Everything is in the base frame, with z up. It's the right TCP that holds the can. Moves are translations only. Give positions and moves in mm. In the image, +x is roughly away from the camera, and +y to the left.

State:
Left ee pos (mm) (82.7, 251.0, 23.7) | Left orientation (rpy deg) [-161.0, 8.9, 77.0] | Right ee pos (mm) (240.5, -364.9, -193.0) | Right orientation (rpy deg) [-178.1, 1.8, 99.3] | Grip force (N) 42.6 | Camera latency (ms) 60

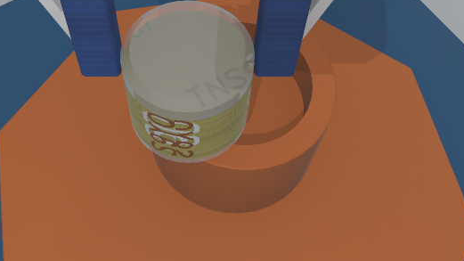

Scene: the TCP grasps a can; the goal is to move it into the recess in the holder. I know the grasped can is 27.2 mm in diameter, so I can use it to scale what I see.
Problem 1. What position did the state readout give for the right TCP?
(240.5, -364.9, -193.0)
